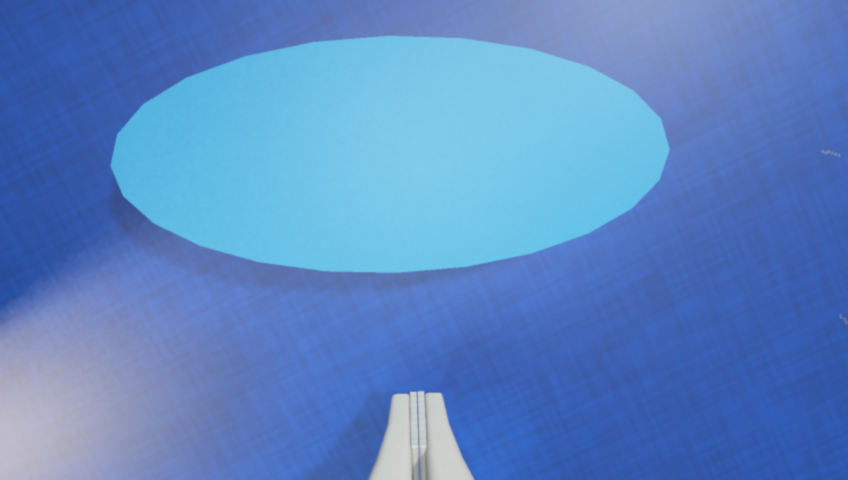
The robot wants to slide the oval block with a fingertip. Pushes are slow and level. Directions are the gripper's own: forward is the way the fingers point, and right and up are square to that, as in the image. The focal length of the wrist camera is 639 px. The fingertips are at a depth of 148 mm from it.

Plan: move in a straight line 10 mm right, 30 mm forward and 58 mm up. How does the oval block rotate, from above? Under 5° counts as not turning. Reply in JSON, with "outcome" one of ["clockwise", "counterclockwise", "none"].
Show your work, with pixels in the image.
The push goes from (417, 408) to (453, 119).
In the image, it goes mostly up.
The center of mass is at (394, 156).
The push's line passes right of the center of mass.
Pushing up, right of the center of mass, turns it counterclockwise.
Answer: {"outcome": "counterclockwise"}
